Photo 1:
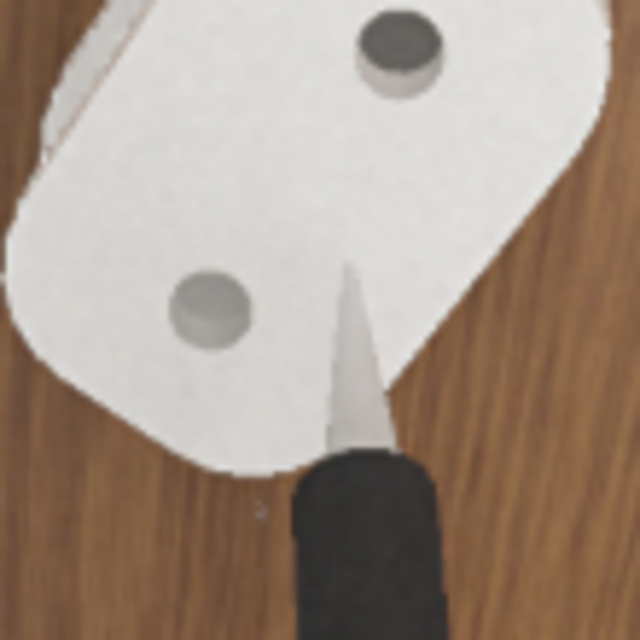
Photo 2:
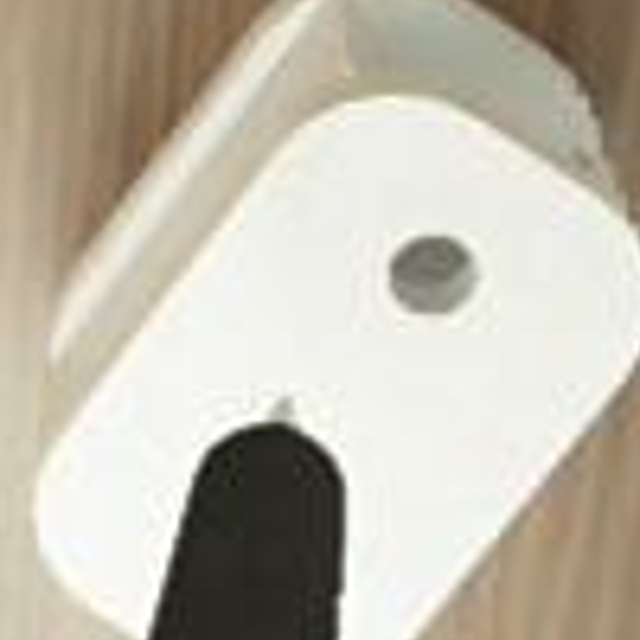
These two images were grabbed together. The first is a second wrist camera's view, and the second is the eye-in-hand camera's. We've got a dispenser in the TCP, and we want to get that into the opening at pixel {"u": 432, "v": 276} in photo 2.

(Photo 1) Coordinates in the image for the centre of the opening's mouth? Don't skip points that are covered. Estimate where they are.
(210, 311)

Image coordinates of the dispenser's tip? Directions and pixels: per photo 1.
(349, 269)

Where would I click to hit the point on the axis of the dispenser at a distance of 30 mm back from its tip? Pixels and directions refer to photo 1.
(367, 549)

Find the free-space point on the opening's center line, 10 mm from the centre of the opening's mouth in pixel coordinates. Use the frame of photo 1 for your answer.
(201, 368)

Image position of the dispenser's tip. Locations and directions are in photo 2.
(285, 401)

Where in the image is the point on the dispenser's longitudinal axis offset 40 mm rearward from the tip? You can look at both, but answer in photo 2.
(255, 573)

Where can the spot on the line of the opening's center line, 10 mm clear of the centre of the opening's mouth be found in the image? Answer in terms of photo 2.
(445, 338)

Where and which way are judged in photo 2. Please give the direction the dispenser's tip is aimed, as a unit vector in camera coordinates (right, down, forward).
[0.08, -0.06, 1.00]

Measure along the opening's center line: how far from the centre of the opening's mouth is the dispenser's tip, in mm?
6.6 mm

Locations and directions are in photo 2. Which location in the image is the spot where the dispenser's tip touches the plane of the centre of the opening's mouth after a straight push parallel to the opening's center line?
(282, 358)

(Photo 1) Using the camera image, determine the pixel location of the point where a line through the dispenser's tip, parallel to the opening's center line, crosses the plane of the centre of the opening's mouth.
(351, 233)

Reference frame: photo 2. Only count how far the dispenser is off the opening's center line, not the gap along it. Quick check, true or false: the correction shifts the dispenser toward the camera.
True

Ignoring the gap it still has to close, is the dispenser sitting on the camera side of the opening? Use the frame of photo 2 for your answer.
No

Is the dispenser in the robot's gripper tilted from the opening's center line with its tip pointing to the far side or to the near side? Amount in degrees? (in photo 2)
Far side, 14°

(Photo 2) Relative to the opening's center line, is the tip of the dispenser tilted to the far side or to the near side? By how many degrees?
Far side, 14°

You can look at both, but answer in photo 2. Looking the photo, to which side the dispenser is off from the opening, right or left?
Left

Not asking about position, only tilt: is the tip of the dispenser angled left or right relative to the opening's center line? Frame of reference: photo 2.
Right

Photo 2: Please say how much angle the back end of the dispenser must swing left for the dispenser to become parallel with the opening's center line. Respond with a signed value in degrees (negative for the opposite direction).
-3

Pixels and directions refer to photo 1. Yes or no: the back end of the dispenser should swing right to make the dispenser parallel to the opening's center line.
No

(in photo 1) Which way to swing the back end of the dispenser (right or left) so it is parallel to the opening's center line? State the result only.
Left

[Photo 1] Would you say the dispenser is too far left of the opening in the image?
No

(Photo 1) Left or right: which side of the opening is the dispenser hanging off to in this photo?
right
